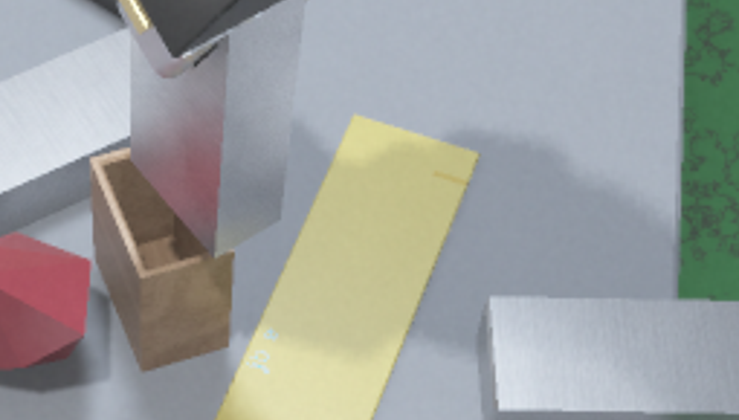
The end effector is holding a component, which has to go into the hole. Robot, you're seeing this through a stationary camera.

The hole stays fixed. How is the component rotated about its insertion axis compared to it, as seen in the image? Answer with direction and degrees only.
counterclockwise 16 degrees

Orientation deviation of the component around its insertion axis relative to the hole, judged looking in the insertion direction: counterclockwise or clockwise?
counterclockwise

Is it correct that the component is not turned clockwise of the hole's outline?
Yes

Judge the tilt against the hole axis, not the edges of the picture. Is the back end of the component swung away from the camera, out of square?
No

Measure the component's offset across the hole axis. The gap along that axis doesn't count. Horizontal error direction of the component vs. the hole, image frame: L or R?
R

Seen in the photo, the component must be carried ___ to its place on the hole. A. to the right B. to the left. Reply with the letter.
B

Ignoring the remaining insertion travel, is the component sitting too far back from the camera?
No.

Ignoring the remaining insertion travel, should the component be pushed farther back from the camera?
Yes.
